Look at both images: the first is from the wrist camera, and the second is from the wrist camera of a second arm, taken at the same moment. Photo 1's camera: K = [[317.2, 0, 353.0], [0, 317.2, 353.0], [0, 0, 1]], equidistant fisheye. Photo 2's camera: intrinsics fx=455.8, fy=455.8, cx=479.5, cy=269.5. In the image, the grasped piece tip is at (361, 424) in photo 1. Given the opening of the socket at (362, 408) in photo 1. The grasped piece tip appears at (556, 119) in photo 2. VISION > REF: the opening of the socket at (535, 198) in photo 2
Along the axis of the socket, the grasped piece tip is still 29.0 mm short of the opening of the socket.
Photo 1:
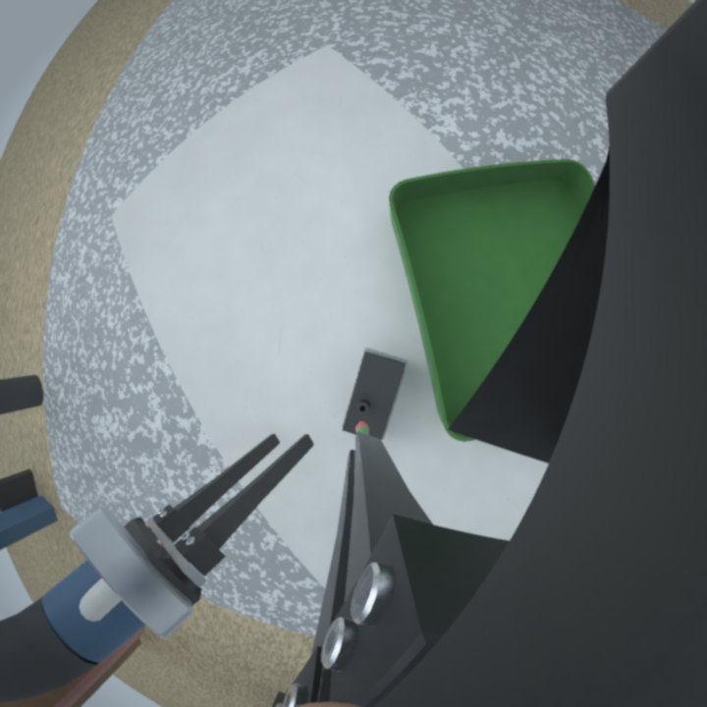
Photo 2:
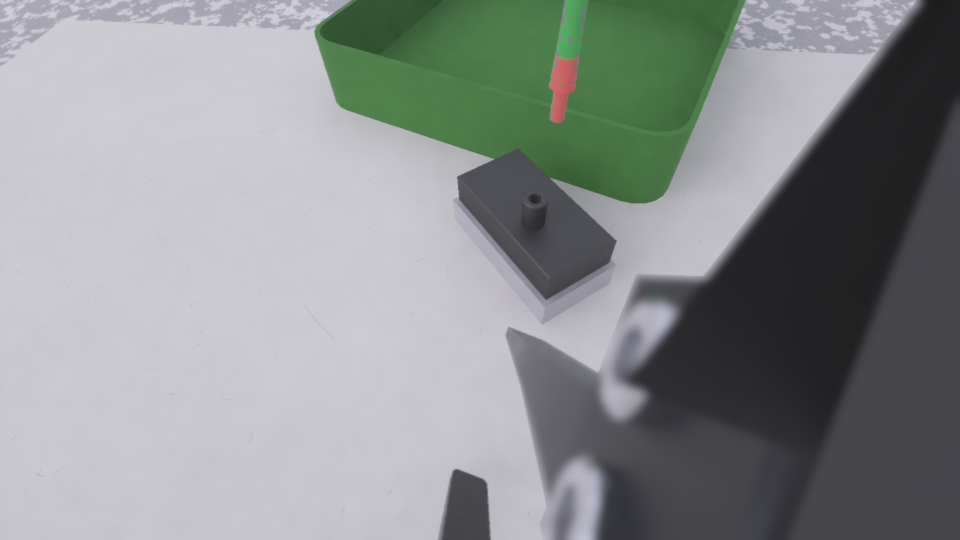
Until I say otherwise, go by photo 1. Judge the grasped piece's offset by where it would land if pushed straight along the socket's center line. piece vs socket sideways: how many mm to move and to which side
3.1 mm, left

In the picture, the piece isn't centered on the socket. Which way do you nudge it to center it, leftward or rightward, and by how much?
Leftward, 3.1 mm

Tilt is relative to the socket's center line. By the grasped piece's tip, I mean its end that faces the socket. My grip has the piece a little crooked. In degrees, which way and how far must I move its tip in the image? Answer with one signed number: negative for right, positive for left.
-8.4°

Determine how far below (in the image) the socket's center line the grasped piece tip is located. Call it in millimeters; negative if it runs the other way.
2.2

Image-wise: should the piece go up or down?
Up

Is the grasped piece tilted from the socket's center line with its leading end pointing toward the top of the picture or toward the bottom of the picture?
down
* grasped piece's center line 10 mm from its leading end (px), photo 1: (362, 429)
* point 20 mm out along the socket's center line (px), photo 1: (358, 416)
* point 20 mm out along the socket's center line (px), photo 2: (540, 148)
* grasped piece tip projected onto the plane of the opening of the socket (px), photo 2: (546, 196)
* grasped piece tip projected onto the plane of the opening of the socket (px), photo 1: (367, 412)
